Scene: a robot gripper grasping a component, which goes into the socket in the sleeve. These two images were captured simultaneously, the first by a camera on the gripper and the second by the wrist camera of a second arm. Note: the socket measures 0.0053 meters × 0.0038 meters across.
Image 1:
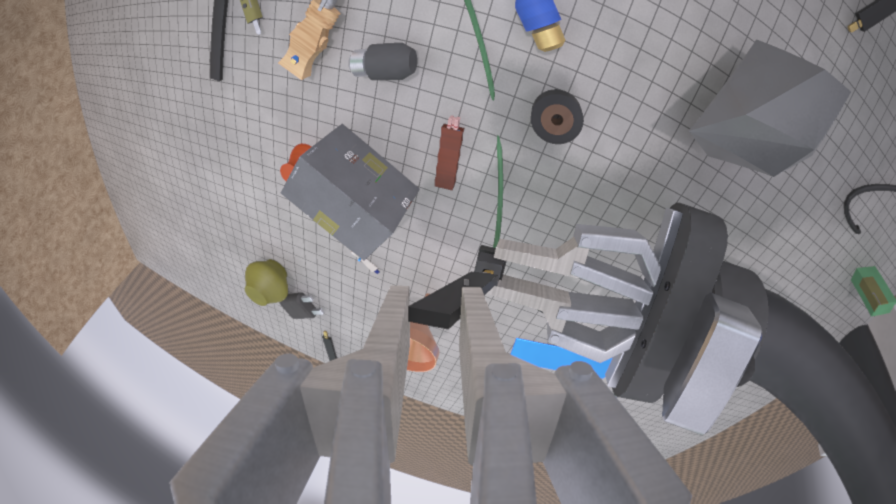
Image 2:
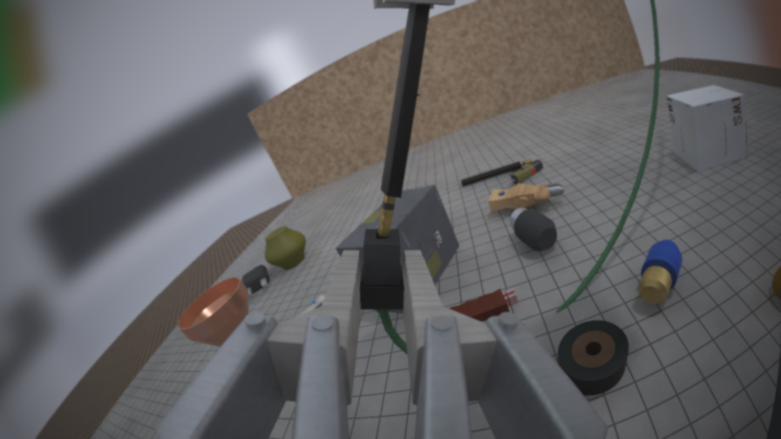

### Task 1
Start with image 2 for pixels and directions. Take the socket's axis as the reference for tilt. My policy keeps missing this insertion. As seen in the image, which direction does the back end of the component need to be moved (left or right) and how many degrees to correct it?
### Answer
Left, 9 degrees

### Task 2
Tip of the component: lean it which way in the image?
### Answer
Right

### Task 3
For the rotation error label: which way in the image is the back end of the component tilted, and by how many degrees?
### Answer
Right, 9°

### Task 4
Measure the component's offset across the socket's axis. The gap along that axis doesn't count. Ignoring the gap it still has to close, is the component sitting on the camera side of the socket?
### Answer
Yes

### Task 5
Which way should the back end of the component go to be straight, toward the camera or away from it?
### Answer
Toward the camera, by 7°.
